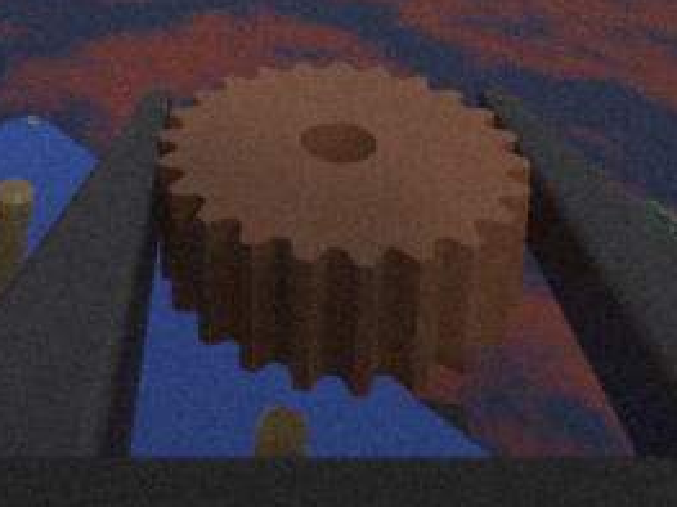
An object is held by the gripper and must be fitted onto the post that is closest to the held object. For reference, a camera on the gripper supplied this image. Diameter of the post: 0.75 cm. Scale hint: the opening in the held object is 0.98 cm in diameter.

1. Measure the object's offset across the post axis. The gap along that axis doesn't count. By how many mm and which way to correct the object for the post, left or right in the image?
1.2 mm left
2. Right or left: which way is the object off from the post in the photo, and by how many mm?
Right, 1.2 mm
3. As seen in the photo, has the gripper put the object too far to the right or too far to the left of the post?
It has put it too far to the right.
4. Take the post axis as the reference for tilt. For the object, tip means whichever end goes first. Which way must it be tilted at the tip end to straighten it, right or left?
left
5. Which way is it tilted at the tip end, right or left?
right
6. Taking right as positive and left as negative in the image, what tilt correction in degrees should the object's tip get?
-9°
